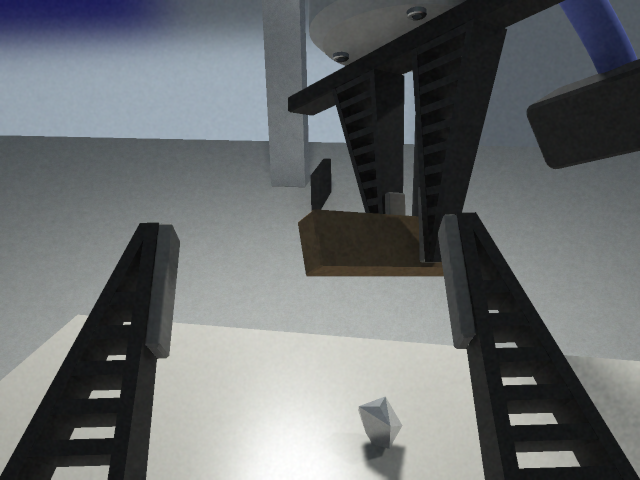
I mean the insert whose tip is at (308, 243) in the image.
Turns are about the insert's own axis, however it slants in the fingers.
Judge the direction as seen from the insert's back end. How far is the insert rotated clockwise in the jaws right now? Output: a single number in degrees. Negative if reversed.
17

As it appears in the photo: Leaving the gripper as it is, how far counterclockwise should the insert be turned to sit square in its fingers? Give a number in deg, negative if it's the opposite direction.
-17
